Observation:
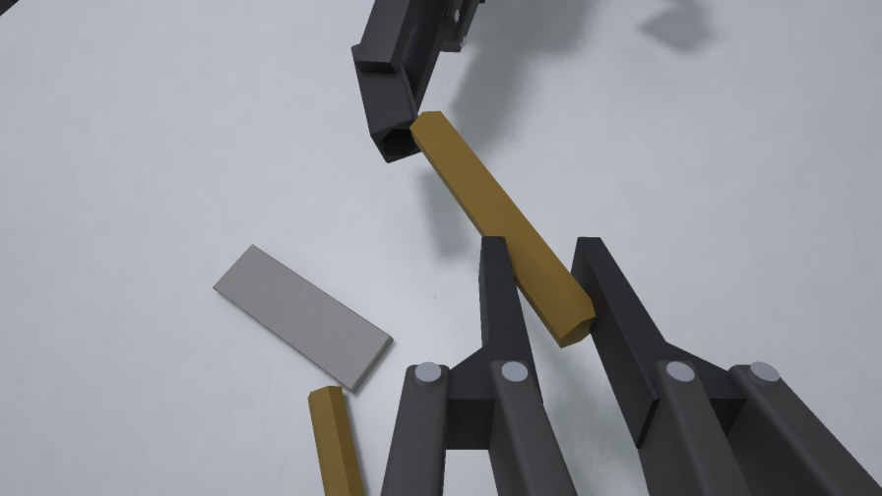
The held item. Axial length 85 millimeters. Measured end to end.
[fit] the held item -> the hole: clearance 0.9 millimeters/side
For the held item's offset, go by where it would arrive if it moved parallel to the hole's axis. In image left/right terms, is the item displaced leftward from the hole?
No
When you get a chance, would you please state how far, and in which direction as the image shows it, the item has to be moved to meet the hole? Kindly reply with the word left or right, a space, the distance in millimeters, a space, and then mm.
left 10 mm
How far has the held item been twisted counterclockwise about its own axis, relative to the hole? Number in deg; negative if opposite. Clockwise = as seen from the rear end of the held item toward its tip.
-3
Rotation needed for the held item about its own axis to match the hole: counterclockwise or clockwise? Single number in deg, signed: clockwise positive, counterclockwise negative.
-3
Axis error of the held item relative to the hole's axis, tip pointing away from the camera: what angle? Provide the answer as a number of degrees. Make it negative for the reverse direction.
7
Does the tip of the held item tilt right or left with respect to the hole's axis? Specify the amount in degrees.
14 degrees left
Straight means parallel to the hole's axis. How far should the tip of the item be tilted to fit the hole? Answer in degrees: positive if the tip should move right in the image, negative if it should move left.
+14°
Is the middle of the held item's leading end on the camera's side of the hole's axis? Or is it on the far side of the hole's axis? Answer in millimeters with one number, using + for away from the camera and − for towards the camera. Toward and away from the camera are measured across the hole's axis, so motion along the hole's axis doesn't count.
-7
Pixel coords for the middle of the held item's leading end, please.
[427, 126]
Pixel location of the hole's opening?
[400, 142]
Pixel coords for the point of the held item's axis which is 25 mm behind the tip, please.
[462, 173]
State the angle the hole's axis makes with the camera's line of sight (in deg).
50
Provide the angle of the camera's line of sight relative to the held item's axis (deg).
45
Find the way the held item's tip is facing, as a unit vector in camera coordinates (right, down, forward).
[-0.45, -0.71, 0.54]
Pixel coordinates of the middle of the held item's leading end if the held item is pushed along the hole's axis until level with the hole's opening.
[426, 122]
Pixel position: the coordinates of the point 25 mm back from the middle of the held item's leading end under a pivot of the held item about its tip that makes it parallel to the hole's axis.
[445, 186]
